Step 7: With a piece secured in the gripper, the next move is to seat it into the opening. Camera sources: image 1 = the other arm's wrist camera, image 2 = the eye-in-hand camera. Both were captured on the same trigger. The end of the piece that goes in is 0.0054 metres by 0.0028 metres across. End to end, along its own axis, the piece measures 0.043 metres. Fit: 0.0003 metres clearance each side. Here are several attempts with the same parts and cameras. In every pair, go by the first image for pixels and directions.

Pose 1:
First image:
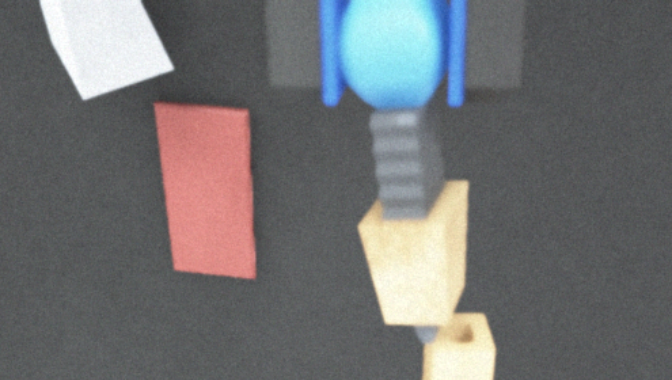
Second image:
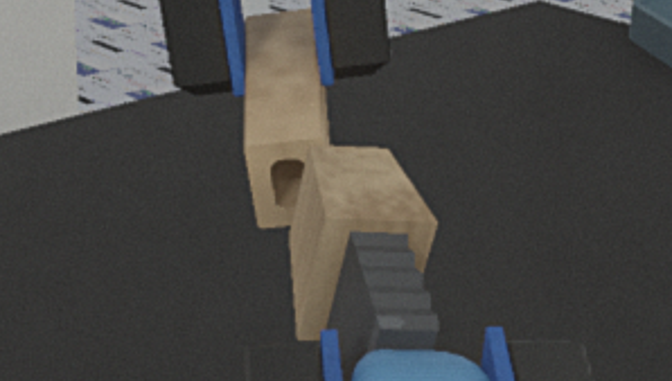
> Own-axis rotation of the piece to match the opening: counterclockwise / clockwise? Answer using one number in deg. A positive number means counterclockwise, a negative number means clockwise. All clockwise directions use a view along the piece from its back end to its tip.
+17
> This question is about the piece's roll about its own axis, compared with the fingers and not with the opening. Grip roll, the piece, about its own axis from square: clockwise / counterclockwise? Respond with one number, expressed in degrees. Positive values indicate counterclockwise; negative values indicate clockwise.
-9
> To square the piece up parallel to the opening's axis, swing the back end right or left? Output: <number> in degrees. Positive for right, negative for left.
+8
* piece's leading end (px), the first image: x=429, y=338
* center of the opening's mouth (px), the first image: x=459, y=331
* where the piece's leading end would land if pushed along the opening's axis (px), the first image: x=429, y=340

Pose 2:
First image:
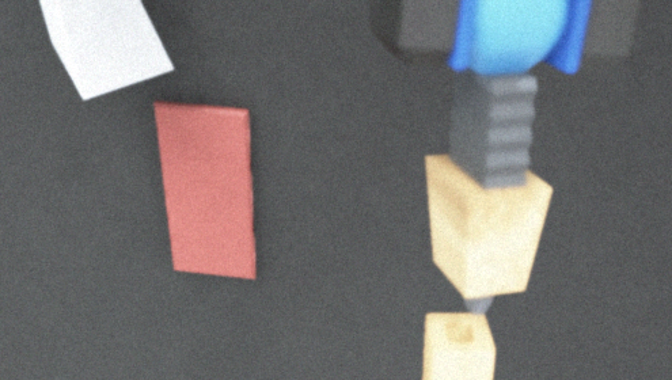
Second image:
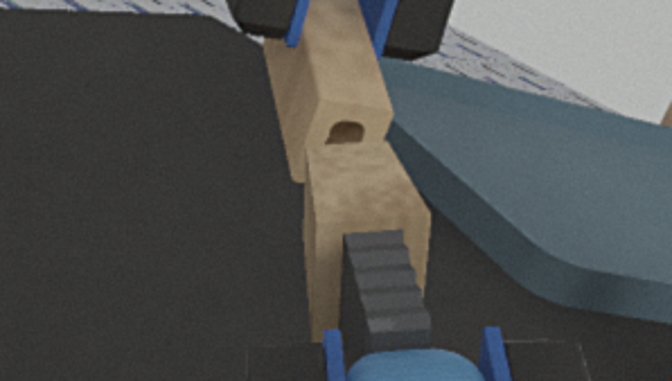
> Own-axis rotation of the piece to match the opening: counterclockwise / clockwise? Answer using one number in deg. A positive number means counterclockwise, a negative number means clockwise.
-15
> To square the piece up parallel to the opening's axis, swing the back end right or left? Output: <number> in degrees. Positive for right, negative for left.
0
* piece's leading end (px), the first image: x=475, y=309
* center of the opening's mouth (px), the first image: x=459, y=331
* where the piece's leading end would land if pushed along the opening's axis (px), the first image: x=473, y=335

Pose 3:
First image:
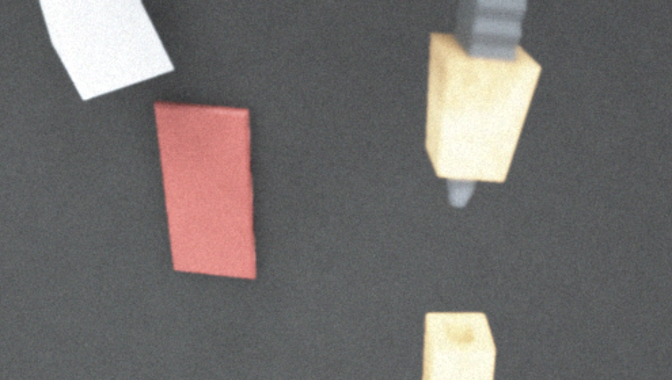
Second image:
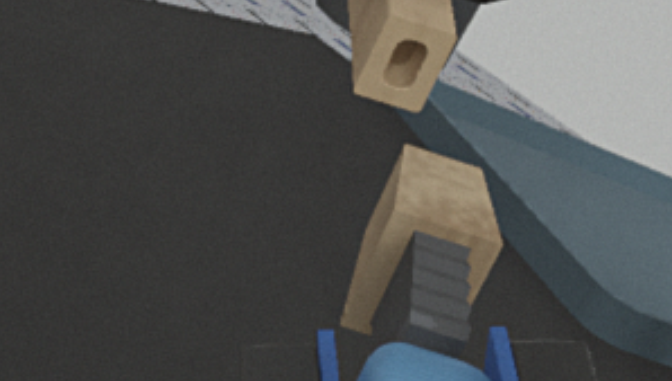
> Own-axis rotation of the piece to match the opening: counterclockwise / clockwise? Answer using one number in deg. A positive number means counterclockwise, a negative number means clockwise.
-2
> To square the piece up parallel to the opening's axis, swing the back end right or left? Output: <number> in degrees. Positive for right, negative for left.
-6
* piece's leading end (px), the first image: x=456, y=202
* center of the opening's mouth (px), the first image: x=459, y=331
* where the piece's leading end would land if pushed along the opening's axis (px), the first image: x=448, y=328

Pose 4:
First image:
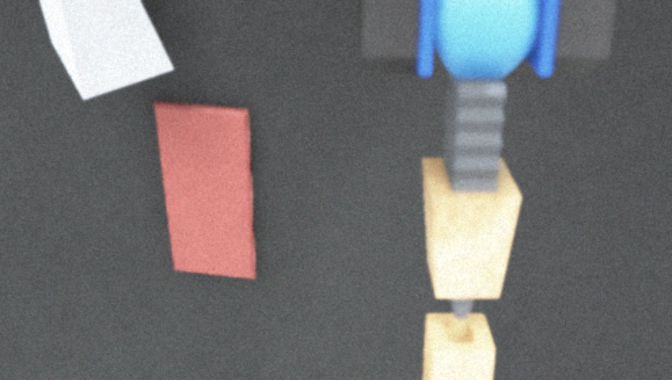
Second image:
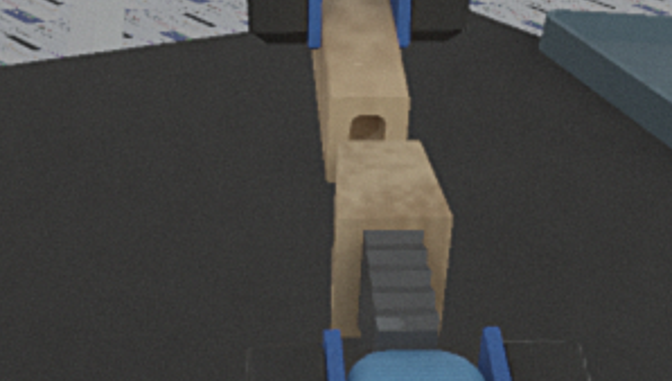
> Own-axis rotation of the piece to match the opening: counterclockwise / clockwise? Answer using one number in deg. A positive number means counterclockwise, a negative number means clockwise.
0
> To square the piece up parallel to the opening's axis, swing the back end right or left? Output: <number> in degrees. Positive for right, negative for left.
0
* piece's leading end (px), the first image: x=459, y=313
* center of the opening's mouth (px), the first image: x=459, y=331
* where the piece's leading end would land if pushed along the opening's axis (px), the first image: x=458, y=332

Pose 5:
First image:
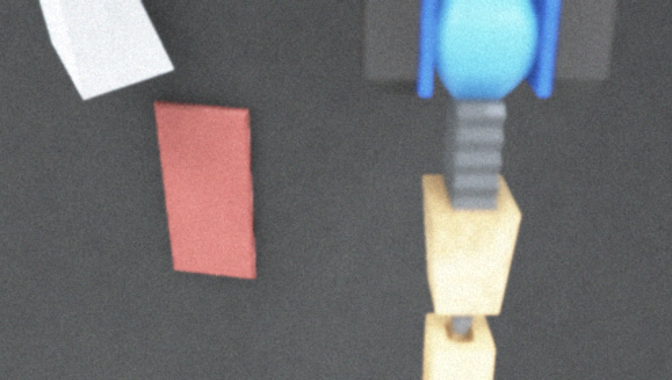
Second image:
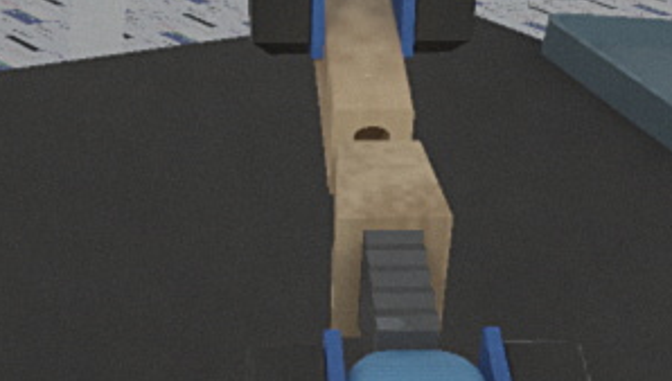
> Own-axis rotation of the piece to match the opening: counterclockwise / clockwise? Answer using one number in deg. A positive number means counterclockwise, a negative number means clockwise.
0
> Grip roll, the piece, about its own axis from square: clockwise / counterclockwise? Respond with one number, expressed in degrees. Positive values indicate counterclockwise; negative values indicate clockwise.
0
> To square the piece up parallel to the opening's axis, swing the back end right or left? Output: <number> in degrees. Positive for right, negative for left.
0
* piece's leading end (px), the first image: x=459, y=328
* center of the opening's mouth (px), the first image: x=459, y=331
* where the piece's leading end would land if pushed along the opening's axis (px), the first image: x=459, y=331
